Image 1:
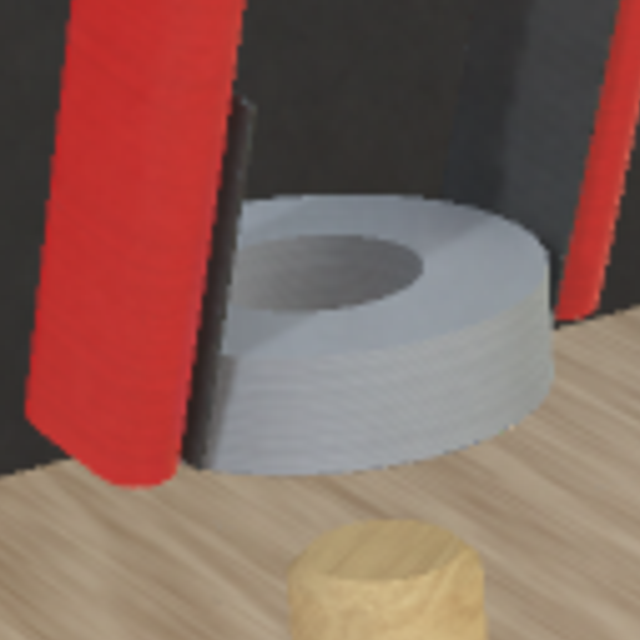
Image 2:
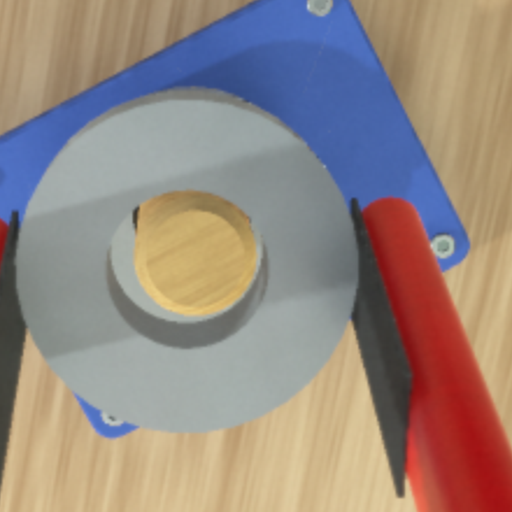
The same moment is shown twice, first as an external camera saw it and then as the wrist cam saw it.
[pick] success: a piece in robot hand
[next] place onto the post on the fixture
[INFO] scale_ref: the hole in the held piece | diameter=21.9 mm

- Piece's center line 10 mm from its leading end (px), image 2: [187, 266]
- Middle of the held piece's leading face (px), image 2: [186, 249]
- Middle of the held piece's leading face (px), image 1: [321, 388]
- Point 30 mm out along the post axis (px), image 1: [362, 266]
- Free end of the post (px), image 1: [382, 550]
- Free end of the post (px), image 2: [195, 259]
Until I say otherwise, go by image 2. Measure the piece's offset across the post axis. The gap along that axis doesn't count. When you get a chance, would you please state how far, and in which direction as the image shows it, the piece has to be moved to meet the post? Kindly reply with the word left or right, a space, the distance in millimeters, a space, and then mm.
right 2 mm
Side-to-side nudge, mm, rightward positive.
2 mm
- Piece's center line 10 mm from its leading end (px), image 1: [314, 292]
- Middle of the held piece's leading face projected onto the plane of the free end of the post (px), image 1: [333, 540]
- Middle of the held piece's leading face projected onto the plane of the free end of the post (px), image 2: [184, 224]
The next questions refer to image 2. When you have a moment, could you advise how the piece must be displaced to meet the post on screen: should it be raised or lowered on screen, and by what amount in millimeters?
Lowered, 6 mm
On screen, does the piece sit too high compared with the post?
Yes
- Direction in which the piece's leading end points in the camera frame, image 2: [-0.02, -0.16, 0.99]
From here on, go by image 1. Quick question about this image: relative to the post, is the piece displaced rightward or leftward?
It's displaced leftward.
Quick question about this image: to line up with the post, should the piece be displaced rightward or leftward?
It should be displaced rightward.
